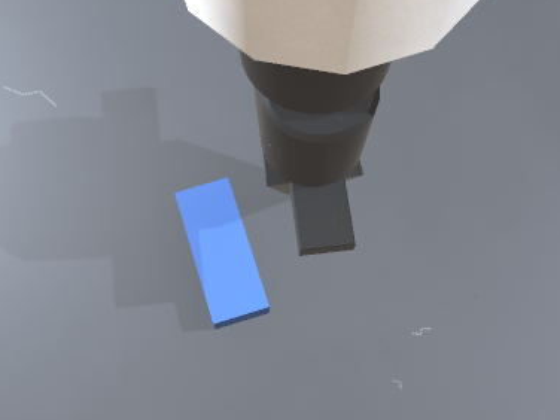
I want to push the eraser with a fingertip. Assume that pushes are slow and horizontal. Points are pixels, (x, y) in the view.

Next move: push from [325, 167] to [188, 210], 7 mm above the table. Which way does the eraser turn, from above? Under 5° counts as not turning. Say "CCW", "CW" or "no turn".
CCW
